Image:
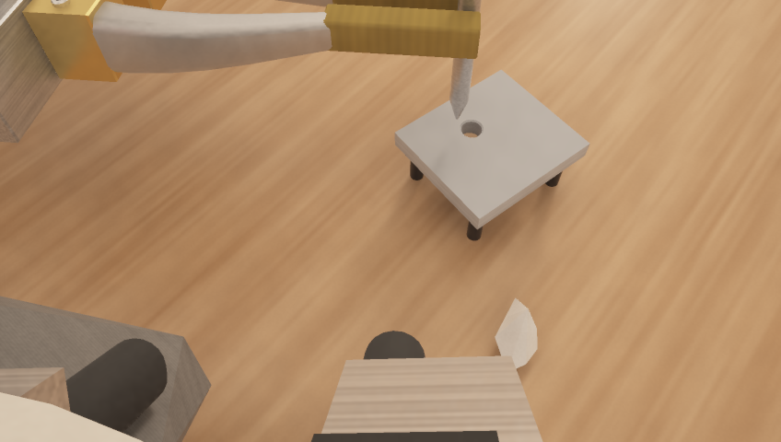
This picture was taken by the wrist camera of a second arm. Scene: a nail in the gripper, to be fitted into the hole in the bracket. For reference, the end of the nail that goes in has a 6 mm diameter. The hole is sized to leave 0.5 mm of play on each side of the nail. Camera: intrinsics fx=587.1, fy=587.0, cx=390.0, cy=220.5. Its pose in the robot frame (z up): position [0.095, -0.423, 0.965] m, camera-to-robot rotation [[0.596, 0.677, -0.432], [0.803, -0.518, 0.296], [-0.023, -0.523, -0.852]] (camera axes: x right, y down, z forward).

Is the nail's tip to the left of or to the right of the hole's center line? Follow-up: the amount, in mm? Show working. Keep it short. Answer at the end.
Leading end at (456, 118), hole at (471, 128)
Gap along the axis ≈ 4.9 mm
Pushed straight in, it lands at (455, 128)
Its miss has a component of 15.7 px to the left
Scale that way ≈ 3.02 px/mm
Offset = 15.7 / 3.02 = 5.2 mm
Answer: Left, 5.2 mm
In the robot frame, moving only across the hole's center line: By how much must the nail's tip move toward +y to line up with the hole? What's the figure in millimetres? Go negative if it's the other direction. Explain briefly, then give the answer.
Move to the right ≈ 5.2 mm, along [0.72, 0.70, 0.00]
Move away from the viewer ≈ 0.6 mm, along [-0.70, 0.72, 0.00]
y: 5.2 × 0.7 + 0.6 × 0.72 = 4.1 mm
Answer: 4.1
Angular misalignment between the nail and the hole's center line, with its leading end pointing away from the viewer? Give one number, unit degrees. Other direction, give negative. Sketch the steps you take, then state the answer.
If it were straight, the nail would be seen about 42° from end-on
It's seen about 42° from end-on
Its tail end leans 42 - 42 = 0°
Answer: 0
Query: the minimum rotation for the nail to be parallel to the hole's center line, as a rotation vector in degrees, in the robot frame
[0, 0, 0]
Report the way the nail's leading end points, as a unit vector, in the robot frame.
[0.00, 0.00, -1.00]
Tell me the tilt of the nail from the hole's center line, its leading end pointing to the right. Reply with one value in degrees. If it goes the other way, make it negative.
0
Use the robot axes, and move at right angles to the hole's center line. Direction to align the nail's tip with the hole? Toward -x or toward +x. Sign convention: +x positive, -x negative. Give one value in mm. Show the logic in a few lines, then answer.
Move to the right ≈ 5.2 mm, along [0.72, 0.70, 0.00]
Move away from the viewer ≈ 0.6 mm, along [-0.70, 0.72, 0.00]
x: 5.2 × 0.72 + 0.6 × -0.7 = 3.3 mm
Answer: 3.3
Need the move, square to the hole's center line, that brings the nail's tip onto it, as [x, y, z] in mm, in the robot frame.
[3.3, 4.1, 0.0]
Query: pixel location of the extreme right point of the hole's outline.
(482, 129)
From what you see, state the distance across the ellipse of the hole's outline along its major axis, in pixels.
21 px
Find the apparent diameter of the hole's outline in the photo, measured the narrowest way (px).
16 px
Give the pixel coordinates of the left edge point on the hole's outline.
(461, 127)
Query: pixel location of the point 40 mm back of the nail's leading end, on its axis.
(467, 18)
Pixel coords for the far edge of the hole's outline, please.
(472, 120)
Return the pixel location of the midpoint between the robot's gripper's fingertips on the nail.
(479, 17)
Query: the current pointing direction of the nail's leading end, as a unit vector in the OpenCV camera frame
[0.02, 0.52, 0.85]
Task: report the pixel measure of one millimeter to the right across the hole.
3.0
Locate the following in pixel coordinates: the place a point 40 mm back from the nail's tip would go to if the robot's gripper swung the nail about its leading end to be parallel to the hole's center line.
(467, 18)
